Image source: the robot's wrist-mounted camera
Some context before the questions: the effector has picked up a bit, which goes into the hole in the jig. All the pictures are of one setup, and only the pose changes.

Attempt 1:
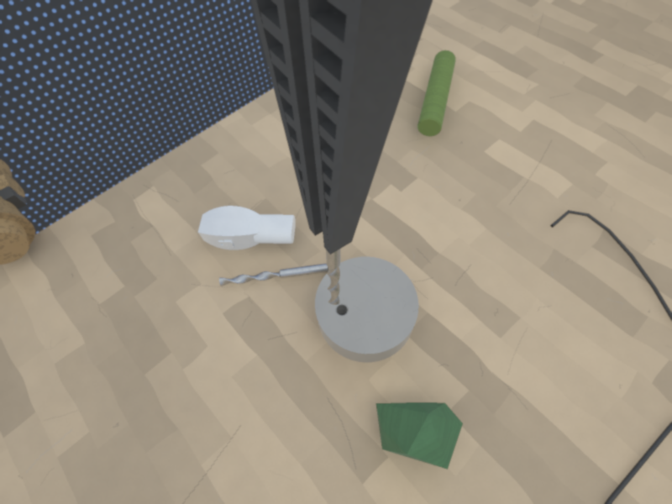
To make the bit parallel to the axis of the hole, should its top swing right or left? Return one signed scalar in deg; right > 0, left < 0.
-3
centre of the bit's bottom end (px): (333, 302)
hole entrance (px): (341, 309)

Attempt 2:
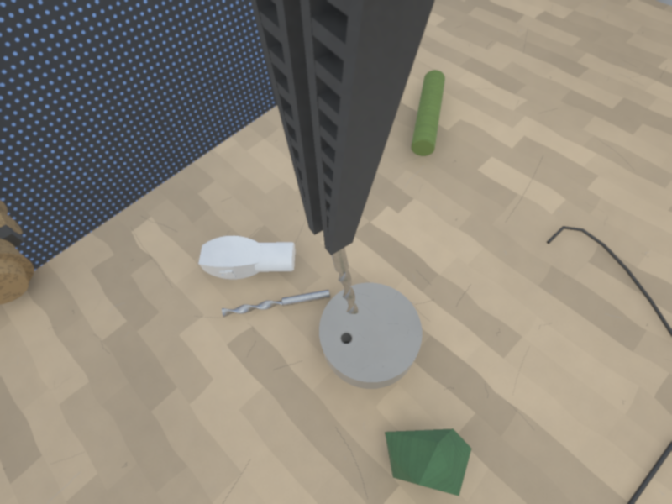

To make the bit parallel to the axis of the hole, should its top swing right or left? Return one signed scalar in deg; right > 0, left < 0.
5
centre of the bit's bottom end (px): (352, 311)
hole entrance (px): (346, 337)

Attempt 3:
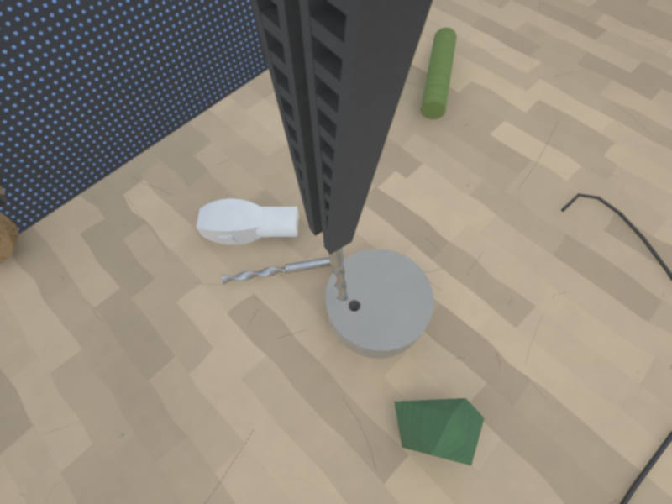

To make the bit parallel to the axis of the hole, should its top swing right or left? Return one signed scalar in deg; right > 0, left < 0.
2
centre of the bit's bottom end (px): (342, 298)
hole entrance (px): (354, 305)

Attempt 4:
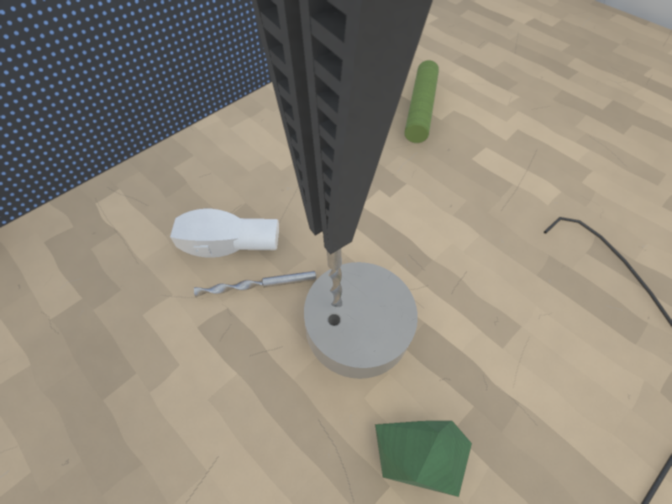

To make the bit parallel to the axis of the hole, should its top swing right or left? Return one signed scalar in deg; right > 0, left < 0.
3
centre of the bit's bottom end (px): (336, 304)
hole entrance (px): (334, 319)

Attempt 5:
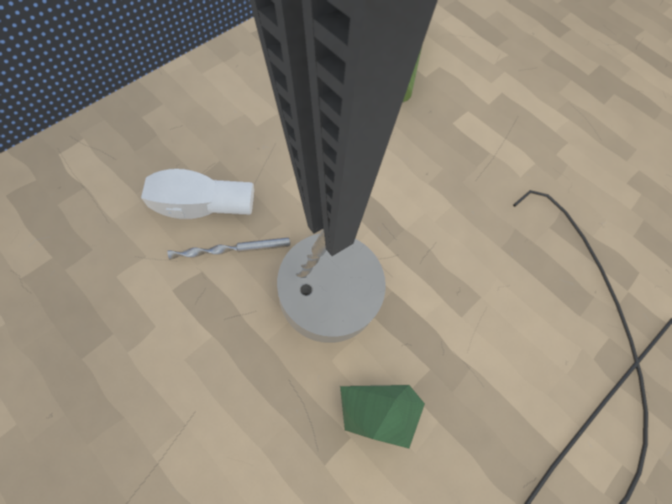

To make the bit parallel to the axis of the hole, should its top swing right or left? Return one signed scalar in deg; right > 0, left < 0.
-10
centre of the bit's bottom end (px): (301, 275)
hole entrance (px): (306, 289)

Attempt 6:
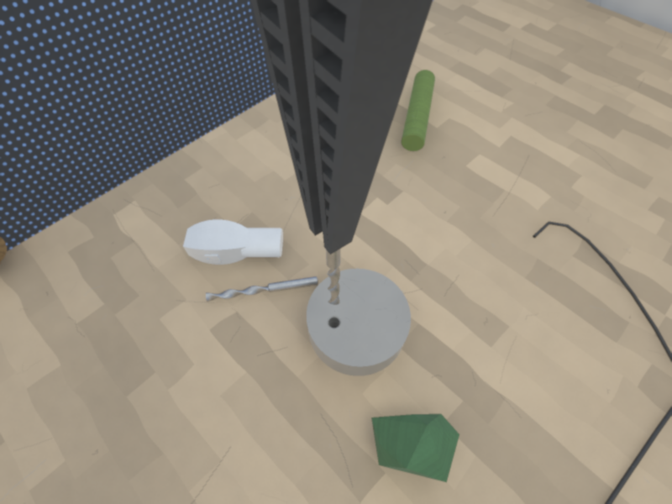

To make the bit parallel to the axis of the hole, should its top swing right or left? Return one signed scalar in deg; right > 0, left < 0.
0
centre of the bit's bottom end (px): (333, 302)
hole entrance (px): (334, 322)

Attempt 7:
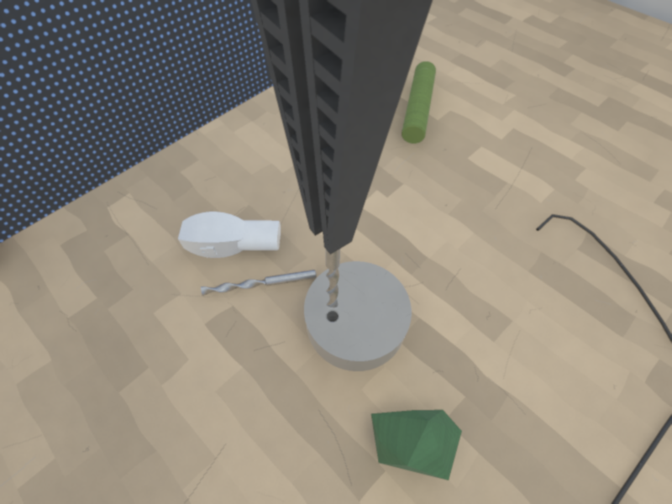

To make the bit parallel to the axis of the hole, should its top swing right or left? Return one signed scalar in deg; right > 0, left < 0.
-1
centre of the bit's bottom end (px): (332, 305)
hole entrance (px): (332, 315)
